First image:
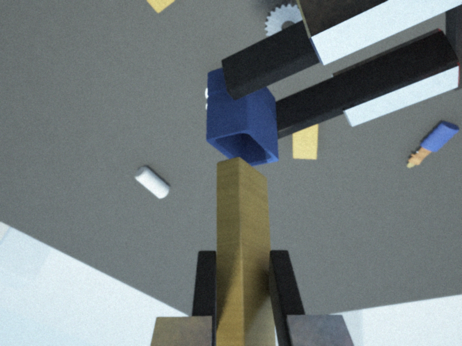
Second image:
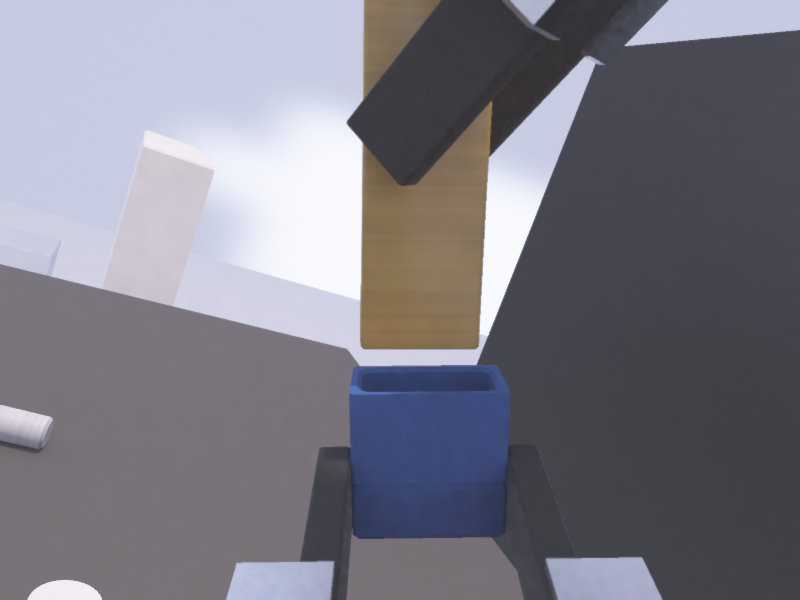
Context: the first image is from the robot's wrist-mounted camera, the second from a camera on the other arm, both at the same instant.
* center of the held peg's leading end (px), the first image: (242, 170)
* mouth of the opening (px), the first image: (244, 150)
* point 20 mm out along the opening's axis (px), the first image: (245, 190)
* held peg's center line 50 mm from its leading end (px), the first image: (245, 277)
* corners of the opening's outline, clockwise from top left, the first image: (212, 140), (245, 132), (273, 159), (243, 166)
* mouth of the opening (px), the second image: (427, 378)
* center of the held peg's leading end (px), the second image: (418, 342)
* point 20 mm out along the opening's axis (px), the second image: (427, 299)
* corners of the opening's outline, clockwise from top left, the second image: (362, 369), (488, 367), (498, 389), (359, 390)
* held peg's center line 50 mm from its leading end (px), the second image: (424, 134)
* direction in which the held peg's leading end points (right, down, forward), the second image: [-0.02, 0.97, 0.23]
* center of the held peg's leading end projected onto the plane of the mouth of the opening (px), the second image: (418, 376)
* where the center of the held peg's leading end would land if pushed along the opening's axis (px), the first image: (242, 153)

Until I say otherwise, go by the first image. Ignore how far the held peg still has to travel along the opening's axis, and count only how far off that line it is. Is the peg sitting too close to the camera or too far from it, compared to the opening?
Too far

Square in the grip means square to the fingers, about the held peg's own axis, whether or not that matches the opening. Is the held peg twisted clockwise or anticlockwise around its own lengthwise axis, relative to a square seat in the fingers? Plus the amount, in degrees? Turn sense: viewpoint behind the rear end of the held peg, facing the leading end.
anticlockwise, 32 degrees

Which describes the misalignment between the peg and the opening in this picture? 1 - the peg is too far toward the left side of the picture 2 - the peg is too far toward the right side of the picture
1

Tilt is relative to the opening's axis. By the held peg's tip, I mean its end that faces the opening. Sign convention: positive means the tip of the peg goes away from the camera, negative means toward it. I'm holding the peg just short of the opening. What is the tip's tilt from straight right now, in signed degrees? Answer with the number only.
2

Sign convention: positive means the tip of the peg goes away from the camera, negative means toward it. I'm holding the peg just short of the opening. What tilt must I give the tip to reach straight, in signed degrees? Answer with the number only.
-2

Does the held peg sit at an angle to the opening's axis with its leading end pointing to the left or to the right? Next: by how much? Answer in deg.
0 degrees

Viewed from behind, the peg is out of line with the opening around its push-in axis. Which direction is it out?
Counterclockwise

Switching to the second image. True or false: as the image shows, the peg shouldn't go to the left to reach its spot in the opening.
True

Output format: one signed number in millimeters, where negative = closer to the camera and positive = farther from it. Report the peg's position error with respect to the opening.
2

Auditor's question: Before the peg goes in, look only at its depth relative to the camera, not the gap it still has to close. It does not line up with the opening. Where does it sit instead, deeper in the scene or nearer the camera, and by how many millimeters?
Deeper in the scene, 2 mm
